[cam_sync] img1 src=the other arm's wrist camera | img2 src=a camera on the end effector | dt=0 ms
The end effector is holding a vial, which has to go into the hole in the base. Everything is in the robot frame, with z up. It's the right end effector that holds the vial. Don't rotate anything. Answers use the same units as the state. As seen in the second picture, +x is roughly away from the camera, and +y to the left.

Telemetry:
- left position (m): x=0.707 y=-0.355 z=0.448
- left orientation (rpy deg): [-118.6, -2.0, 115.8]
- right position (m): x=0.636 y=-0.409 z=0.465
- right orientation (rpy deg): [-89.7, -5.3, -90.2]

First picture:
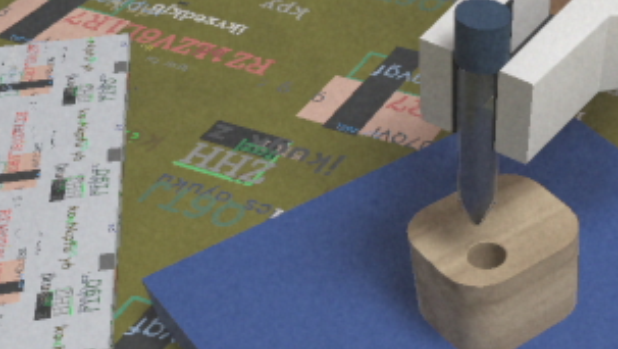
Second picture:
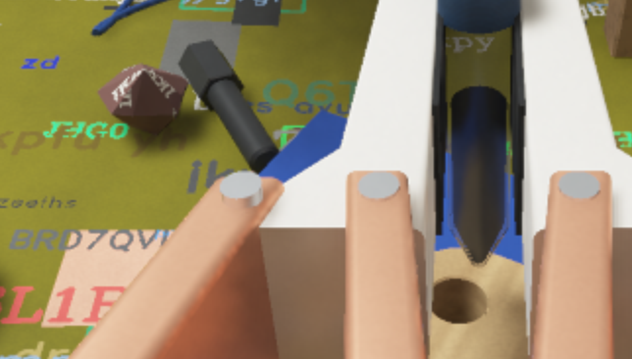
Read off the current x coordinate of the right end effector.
0.636
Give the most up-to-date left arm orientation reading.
[-118.6, -2.0, 115.8]
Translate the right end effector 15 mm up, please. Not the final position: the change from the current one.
x=0.000 y=0.000 z=0.015
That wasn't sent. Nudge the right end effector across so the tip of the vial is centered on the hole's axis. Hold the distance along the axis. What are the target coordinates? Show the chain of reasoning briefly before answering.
Now at x=0.636 y=-0.409 z=0.465
Move by x=0.000 y=0.003 z=0.000
x: 0.636 + 0.000 = 0.636
y: -0.409 + 0.003 = -0.406
z: 0.465 + 0.000 = 0.465
So: x=0.636 y=-0.406 z=0.465
